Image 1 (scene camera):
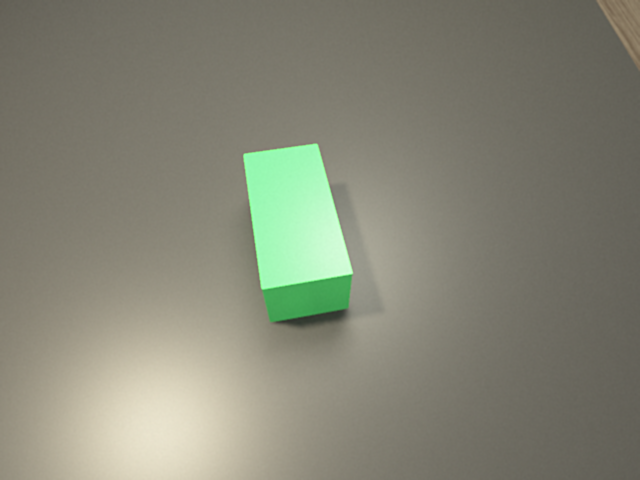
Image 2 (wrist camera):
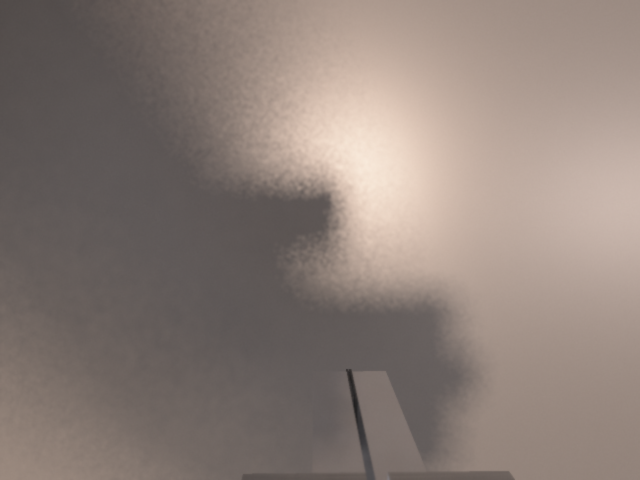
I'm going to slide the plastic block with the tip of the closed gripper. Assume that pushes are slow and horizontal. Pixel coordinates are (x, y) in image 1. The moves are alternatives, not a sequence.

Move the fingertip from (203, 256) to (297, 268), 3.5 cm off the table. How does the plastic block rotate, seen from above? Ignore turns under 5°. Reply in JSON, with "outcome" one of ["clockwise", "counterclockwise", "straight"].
{"outcome": "counterclockwise"}

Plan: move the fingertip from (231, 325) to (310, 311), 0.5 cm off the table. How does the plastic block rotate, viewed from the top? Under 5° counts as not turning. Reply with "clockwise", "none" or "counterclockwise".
counterclockwise

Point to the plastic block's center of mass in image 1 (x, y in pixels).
(294, 228)
